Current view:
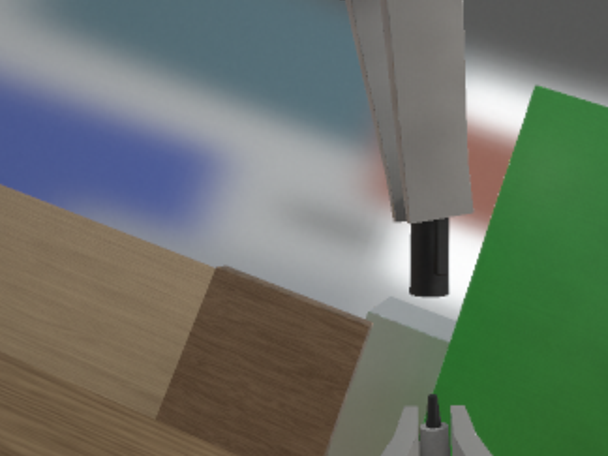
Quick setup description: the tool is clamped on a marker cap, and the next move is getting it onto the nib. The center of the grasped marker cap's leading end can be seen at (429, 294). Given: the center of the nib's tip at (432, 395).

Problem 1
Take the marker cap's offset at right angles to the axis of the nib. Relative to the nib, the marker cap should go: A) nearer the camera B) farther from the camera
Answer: A
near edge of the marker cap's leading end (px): (429, 297)
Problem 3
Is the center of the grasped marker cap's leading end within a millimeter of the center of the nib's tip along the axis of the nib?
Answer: no
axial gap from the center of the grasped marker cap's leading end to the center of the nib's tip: 29 mm
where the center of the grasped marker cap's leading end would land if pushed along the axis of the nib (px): (433, 391)
